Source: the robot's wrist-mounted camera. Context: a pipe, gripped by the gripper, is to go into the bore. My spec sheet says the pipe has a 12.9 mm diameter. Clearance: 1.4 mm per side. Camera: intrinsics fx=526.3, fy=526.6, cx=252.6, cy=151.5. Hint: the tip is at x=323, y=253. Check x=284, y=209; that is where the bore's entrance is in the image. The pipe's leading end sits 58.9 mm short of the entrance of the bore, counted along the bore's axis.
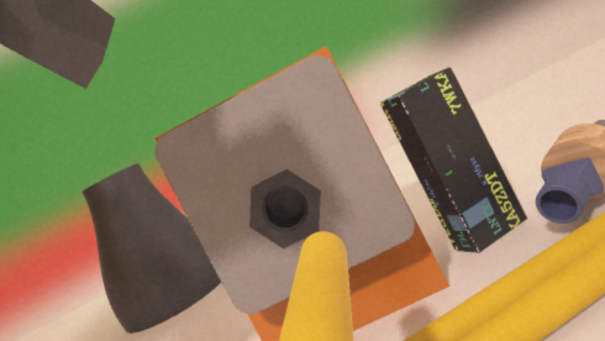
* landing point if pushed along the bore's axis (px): x=317, y=213
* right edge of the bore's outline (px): x=304, y=209
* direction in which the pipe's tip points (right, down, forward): [0.15, -0.08, 0.99]
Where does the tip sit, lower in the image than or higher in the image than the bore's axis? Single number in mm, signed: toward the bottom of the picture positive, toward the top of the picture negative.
1.6
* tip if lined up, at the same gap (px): x=279, y=247
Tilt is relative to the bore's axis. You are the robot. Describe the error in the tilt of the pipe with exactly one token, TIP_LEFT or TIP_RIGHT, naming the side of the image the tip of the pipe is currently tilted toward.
TIP_RIGHT
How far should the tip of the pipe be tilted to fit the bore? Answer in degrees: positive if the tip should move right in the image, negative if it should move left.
-4°
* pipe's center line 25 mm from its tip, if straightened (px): x=328, y=282
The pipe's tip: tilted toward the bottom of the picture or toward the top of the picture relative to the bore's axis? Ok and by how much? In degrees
0°
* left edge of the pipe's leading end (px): x=301, y=252
